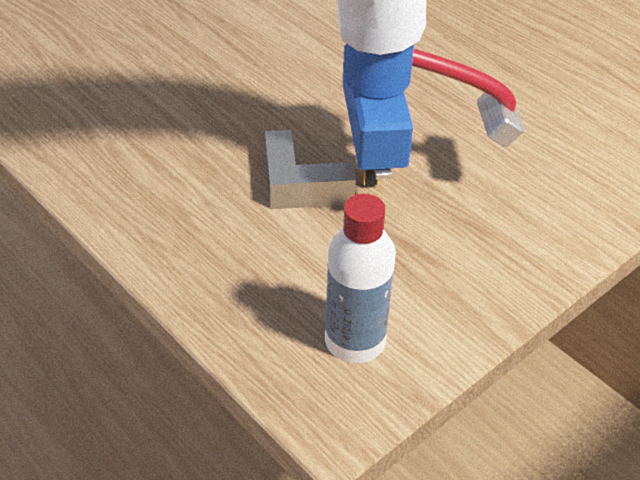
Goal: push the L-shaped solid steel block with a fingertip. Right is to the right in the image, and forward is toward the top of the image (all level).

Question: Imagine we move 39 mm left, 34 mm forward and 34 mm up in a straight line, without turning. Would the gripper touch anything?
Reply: No
